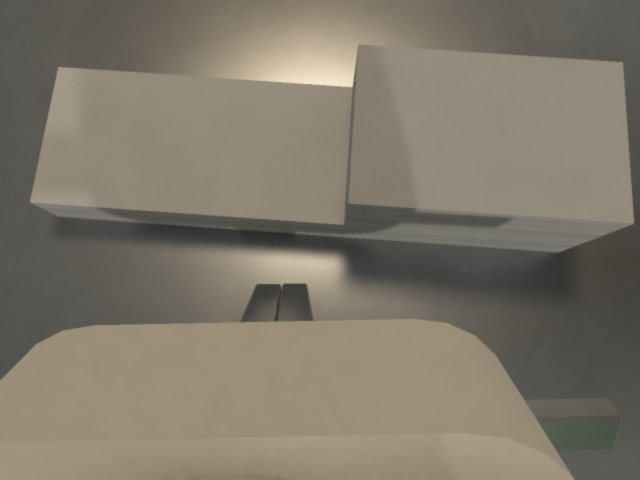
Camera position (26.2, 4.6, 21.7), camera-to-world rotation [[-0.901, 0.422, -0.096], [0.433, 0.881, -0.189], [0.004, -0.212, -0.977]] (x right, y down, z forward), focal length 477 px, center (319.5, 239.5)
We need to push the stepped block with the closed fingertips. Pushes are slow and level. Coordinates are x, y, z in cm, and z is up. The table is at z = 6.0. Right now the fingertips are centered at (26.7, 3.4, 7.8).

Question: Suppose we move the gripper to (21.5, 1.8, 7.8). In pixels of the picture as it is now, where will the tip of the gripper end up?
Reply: (416, 190)

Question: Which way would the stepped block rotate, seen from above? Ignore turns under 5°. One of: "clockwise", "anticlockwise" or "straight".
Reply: anticlockwise
